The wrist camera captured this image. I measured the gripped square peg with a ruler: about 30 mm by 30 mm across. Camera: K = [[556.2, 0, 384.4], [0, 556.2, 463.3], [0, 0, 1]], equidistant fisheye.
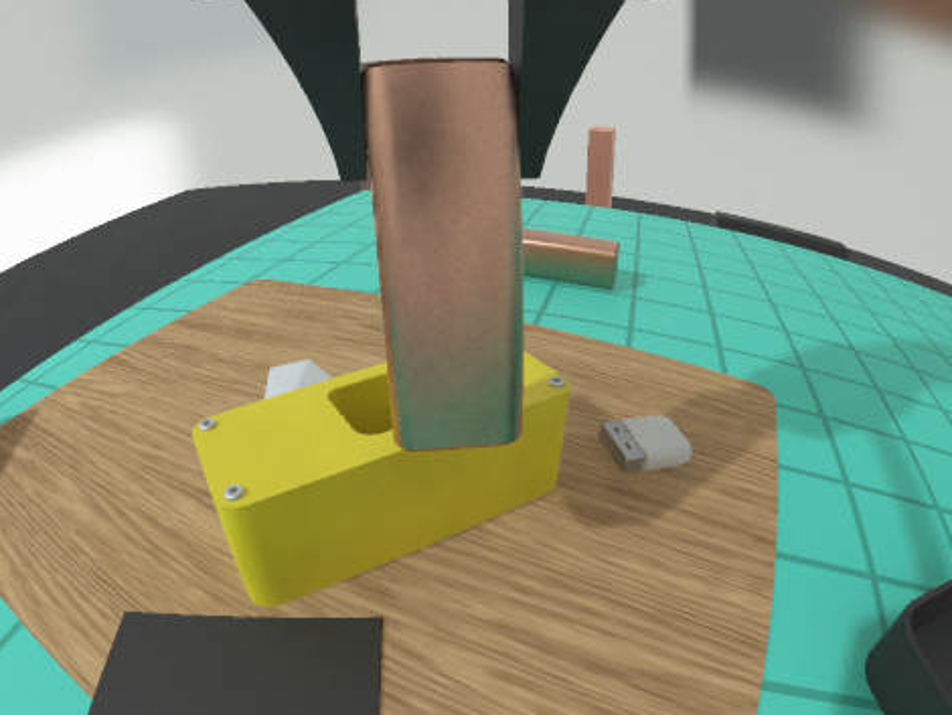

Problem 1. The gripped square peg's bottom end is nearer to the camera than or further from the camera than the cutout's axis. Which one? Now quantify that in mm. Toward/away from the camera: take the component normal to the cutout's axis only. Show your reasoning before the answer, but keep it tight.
Bottom at (454, 422), cutout at (387, 398)
Gap along the axis ≈ 12.4 mm
Pushed straight in, it lands at (453, 462)
Its miss has a component of 65.5 px nearer to the camera
Scale that way ≈ 2.01 px/mm
Offset = 65.5 / 2.01 = 32.6 mm
So: nearer, 32.6 mm
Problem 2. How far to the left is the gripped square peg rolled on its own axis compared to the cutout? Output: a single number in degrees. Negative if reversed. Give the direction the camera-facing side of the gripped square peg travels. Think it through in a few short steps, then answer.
Across its bottom, its midline runs from (398, 426) to (509, 419)
Matched to the cutout, that would run from (404, 437) to (499, 409)
So it's rolled about 26° to the left
So: 26
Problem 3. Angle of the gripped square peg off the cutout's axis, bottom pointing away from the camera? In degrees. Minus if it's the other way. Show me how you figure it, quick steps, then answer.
If it were straight, the gripped square peg would be seen about 56° from end-on
It's seen about 65° from end-on
Its back end leans 65 - 56 = 9° further from the camera, so its bottom points nearer to the camera
So: -9
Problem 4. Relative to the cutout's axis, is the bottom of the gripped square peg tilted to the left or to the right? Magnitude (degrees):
right, 1°
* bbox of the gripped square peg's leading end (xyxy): [397, 397, 520, 453]
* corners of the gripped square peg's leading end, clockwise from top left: (397, 404), (499, 397), (520, 444), (399, 453)
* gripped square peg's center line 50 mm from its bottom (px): (444, 216)
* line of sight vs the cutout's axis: 58°
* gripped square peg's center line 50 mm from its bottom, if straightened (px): (452, 221)
